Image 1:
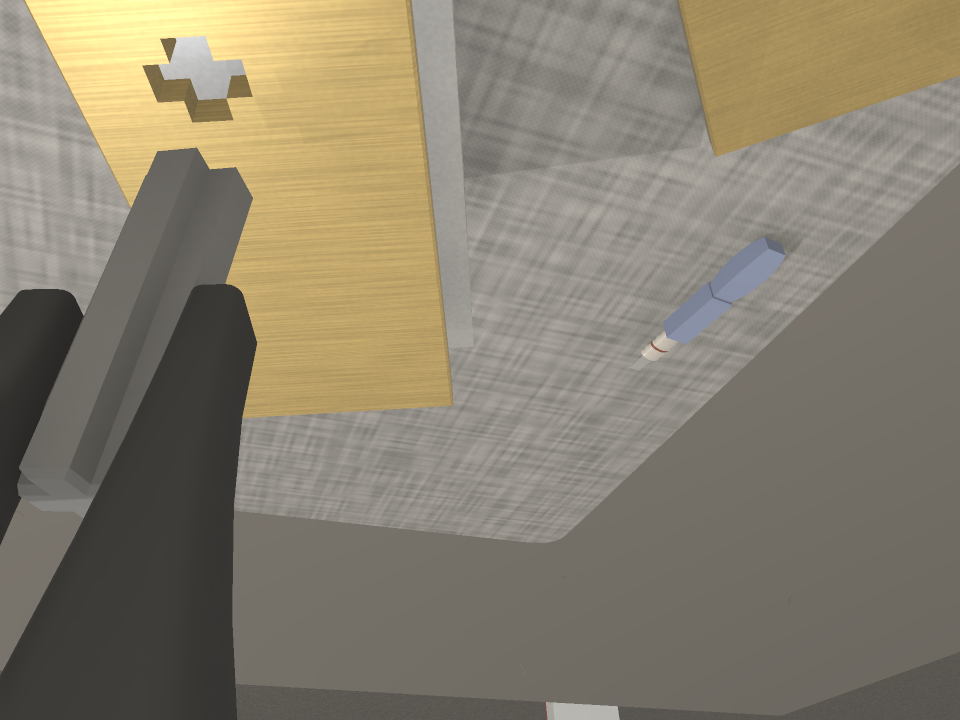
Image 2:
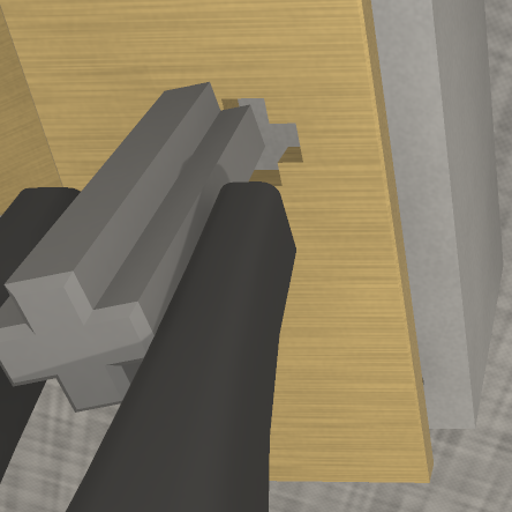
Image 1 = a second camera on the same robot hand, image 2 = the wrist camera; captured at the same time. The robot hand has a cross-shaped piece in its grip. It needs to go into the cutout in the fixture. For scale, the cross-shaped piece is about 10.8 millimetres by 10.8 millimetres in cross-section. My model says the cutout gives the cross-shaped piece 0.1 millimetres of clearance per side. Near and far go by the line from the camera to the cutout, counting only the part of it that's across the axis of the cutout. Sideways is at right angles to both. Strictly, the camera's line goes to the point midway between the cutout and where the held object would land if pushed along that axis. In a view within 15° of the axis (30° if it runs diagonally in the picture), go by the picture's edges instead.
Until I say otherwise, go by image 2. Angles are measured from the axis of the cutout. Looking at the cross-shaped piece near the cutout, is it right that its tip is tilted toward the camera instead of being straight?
No
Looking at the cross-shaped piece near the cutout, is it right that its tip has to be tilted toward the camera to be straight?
Yes
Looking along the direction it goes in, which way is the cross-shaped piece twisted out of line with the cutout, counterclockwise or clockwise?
It's twisted 8° counterclockwise out of line.
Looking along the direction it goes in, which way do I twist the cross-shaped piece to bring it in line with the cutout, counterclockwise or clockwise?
Twist it 8° clockwise.
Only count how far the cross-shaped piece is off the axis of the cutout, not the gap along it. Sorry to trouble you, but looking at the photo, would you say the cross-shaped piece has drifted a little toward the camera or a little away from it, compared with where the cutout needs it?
toward
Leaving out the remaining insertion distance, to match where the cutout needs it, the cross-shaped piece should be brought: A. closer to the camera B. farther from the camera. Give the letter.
B
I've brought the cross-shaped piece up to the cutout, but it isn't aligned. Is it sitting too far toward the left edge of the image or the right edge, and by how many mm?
The left edge, 4 mm
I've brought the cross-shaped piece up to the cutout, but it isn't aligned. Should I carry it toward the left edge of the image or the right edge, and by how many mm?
The right edge, 4 mm
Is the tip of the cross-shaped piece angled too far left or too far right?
Too far left
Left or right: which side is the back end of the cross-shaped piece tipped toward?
Right
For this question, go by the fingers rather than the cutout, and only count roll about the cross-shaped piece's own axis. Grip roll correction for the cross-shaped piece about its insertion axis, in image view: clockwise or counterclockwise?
clockwise
